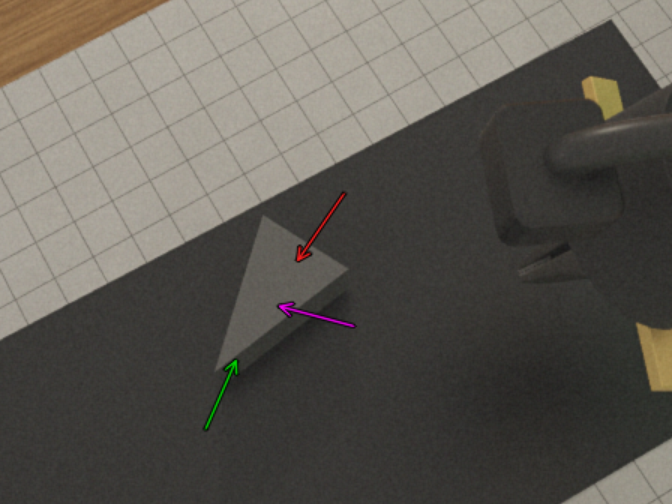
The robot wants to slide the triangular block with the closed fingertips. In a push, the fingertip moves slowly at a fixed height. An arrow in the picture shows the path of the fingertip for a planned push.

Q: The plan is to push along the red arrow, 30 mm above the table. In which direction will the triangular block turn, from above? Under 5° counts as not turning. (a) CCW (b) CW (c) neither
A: c
